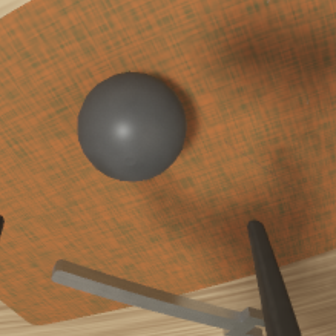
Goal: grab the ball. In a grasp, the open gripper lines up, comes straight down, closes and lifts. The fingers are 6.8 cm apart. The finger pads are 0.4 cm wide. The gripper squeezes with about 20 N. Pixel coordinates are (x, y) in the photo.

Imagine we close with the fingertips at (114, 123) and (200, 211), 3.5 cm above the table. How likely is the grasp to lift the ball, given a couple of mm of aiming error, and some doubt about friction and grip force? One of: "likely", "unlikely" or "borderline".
unlikely
